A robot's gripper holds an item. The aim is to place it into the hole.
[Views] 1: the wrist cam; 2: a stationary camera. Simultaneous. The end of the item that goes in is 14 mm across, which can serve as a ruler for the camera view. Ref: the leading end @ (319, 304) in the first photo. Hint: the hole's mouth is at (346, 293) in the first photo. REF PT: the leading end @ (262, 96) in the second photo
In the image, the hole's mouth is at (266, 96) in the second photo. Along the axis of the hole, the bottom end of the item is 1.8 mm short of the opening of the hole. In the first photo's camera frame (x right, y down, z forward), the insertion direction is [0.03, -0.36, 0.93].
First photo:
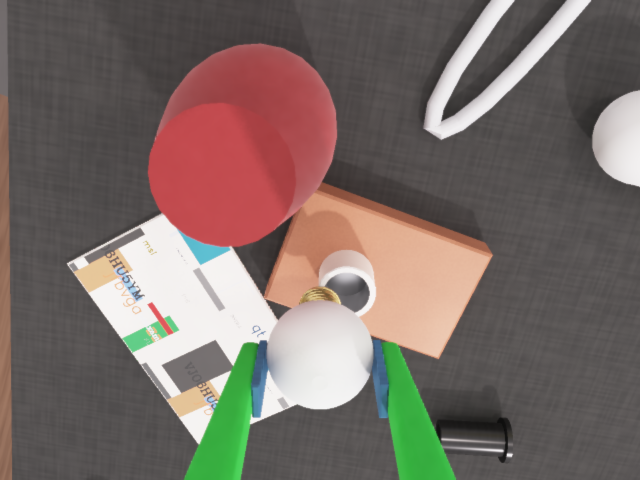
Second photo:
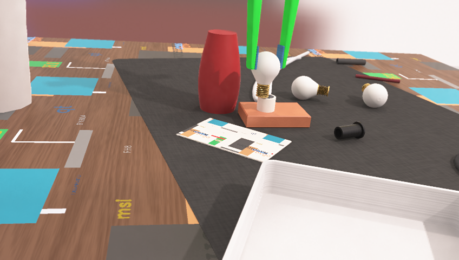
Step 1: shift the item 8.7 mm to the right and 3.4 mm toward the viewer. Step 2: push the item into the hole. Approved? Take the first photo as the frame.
Yes. It's already straight, so go ahead.
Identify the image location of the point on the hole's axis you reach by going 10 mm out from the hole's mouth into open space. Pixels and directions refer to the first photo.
(346, 307)
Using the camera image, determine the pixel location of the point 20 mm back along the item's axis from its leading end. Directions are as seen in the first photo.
(319, 333)
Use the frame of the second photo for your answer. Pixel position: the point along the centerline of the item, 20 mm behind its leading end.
(264, 77)
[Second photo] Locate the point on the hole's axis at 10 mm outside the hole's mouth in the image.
(267, 87)
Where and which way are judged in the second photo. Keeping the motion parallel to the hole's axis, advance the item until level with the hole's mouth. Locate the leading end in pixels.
(261, 97)
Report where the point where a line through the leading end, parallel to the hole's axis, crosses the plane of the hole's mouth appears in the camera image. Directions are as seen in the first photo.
(320, 302)
